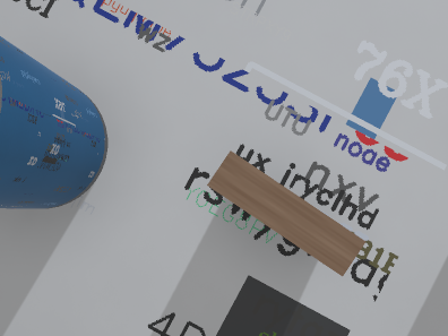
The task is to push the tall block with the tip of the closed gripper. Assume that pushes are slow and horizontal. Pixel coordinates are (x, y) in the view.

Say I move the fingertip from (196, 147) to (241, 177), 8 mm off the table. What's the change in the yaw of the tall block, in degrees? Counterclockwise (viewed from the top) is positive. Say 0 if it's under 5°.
0
